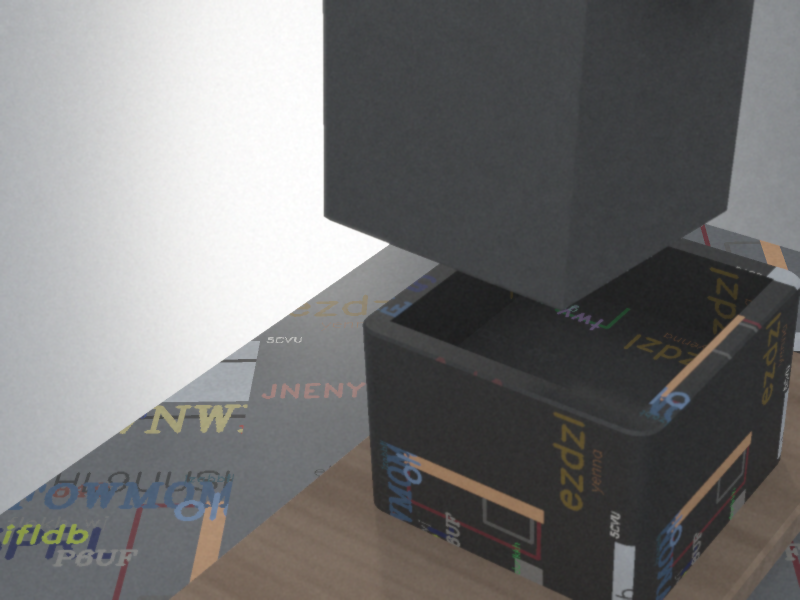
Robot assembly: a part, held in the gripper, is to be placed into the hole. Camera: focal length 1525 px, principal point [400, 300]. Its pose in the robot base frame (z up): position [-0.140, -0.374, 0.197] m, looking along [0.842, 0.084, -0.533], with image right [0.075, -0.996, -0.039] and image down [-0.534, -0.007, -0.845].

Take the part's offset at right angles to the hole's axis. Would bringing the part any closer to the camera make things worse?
Yes

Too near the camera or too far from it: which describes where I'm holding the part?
Too near the camera.

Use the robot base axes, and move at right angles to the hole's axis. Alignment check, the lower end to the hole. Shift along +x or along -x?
+x

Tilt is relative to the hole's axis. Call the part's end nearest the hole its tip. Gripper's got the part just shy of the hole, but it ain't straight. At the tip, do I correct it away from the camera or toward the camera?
Away

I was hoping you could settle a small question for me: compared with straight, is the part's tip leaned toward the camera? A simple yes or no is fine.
Yes

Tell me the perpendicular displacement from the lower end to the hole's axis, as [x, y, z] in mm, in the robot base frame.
[8.6, -7.7, 0.0]

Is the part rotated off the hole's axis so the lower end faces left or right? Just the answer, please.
Left

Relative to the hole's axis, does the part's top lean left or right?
Right

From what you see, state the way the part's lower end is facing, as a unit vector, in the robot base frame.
[-0.08, 0.05, -1.00]

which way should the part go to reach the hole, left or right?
right

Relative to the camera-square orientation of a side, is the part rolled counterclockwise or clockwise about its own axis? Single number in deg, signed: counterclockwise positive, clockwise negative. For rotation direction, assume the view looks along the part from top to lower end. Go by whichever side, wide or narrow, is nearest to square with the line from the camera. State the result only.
-35

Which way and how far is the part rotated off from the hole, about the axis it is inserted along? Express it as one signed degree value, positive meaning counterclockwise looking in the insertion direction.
-3°

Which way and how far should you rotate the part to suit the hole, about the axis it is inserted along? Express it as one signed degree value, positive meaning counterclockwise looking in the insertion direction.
+3°
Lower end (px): [527, 217]
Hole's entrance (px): [584, 299]
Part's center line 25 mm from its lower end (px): [539, 20]
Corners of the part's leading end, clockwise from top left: [329, 221], [499, 144], [720, 214], [561, 310]
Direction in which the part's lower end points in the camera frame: [-0.02, 0.89, 0.46]

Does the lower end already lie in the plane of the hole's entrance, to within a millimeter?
No
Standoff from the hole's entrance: 17.3 mm
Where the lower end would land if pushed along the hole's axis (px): [526, 335]
